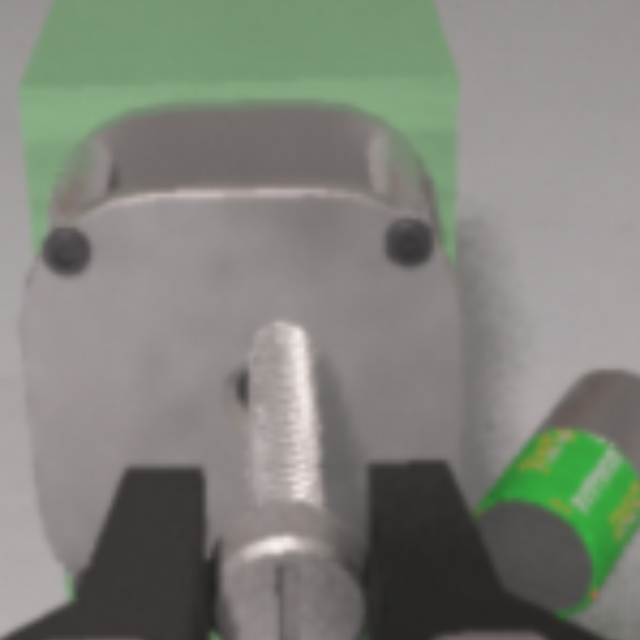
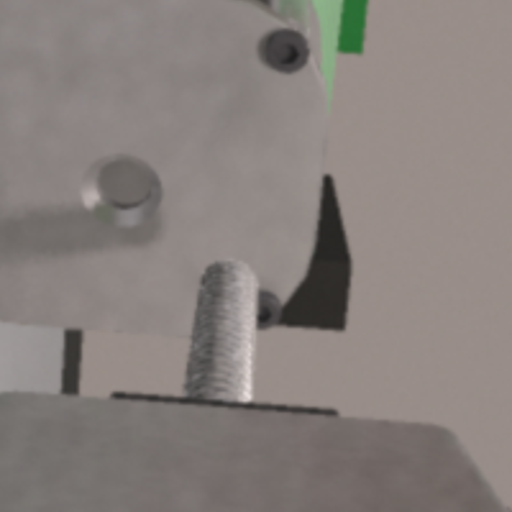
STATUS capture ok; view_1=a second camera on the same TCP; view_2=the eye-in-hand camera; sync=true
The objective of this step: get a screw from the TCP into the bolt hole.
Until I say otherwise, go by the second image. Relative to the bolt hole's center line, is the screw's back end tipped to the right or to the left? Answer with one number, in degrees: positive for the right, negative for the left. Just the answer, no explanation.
0
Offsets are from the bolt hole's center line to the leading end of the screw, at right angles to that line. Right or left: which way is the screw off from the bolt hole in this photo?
It's off to the right.
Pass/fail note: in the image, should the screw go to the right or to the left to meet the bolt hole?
To the left
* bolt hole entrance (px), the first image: (267, 398)
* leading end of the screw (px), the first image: (282, 351)
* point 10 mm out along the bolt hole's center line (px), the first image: (267, 453)
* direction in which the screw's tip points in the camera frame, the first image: [0.02, -0.40, 0.91]
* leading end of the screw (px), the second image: (229, 282)
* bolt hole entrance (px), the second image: (121, 190)
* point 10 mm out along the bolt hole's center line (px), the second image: (105, 237)
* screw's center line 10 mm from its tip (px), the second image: (222, 345)
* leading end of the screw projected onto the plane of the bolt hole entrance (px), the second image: (236, 213)
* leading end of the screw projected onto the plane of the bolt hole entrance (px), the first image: (280, 280)
